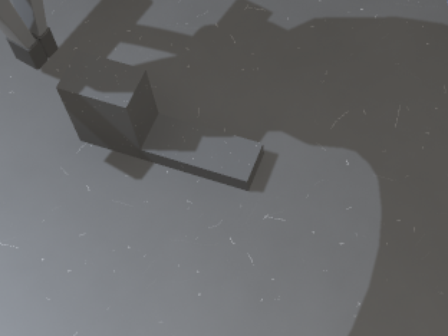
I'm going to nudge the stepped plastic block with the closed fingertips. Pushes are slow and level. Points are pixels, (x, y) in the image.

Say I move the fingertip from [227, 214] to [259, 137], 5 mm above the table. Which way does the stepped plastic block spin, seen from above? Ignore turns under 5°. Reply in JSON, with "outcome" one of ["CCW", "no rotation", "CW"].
{"outcome": "CCW"}
